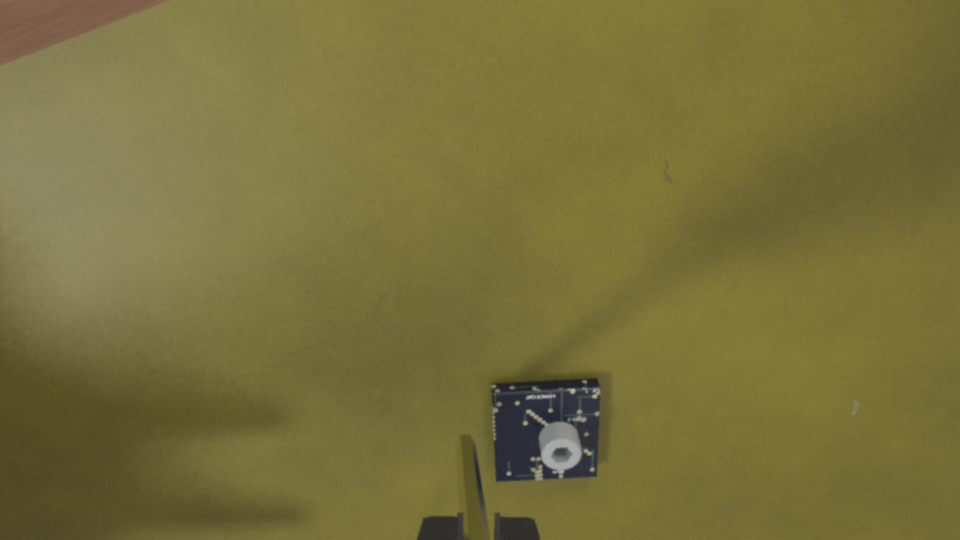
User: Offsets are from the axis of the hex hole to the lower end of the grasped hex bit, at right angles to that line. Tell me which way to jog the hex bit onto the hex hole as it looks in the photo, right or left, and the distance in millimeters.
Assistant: Right, 24 millimeters
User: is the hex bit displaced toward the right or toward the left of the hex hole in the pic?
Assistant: toward the left
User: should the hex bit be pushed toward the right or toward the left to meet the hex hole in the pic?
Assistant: toward the right
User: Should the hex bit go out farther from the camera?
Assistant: Yes
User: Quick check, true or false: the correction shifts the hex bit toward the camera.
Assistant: False
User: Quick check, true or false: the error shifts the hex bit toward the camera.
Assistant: True
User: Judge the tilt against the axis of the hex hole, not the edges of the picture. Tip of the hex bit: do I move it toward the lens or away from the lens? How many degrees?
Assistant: Toward the lens, 23°
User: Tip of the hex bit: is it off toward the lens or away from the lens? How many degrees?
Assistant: Away from the lens, 23°
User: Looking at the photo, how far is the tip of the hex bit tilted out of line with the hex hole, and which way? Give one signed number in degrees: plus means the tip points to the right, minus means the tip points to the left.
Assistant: -4°
